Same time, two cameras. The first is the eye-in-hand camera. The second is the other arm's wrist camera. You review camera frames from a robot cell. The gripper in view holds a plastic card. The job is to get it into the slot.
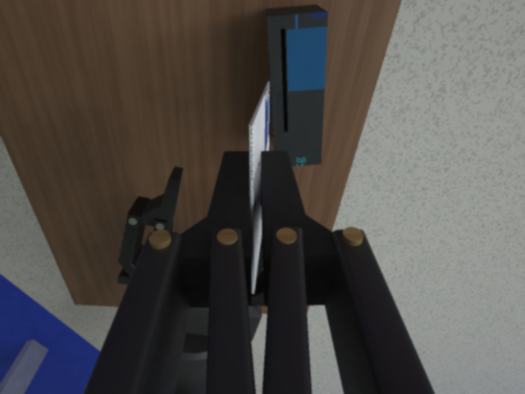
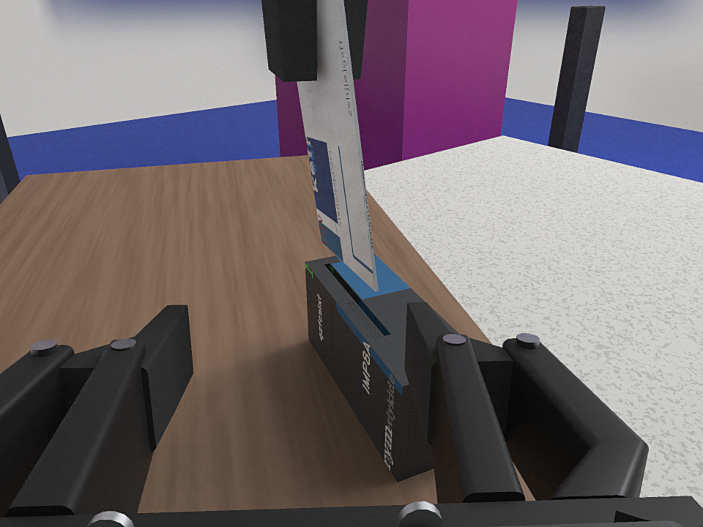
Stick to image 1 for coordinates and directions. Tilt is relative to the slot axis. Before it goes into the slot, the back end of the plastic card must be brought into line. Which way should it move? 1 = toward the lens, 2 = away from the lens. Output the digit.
2
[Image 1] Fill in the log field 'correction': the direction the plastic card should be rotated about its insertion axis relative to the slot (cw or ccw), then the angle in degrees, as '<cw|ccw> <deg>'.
ccw 4.2
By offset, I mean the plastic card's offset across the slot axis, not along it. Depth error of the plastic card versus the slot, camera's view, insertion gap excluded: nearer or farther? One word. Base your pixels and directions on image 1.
farther
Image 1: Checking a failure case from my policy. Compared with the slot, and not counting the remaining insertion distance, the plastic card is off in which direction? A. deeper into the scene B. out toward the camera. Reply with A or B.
A
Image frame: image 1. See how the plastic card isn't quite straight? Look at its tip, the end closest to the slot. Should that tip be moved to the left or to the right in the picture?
Left
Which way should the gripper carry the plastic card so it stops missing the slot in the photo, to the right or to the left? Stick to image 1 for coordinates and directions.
It should carry it to the right.
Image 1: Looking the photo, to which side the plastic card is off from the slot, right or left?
Left
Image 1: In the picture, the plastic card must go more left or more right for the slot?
More right
